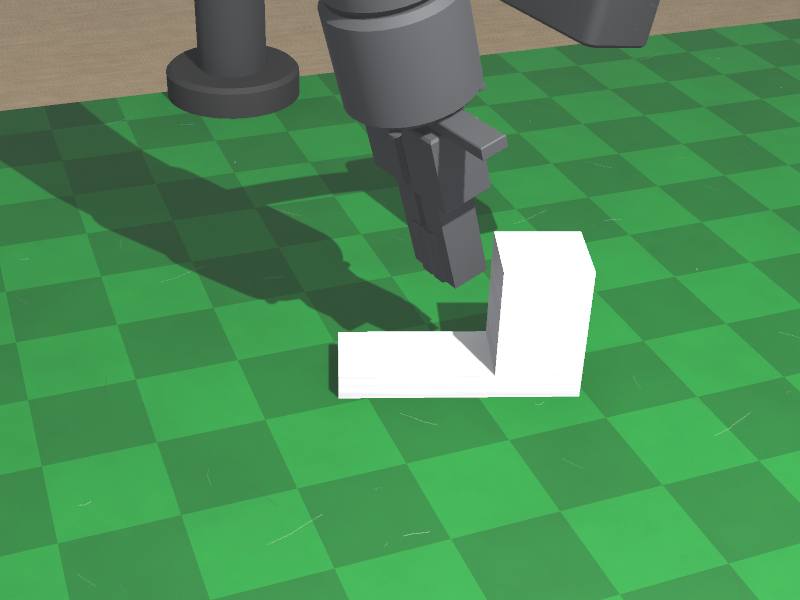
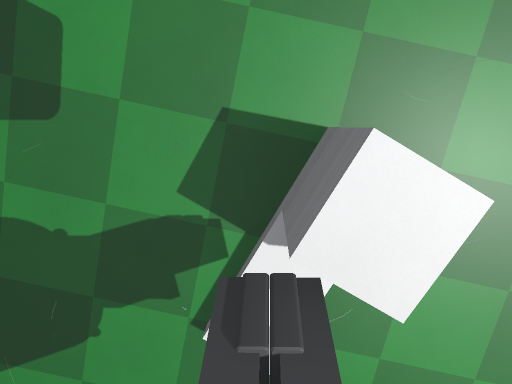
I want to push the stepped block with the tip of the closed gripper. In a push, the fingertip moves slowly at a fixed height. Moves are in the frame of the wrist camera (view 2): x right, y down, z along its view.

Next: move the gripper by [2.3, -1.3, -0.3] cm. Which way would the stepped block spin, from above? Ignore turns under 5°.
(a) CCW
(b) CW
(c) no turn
c
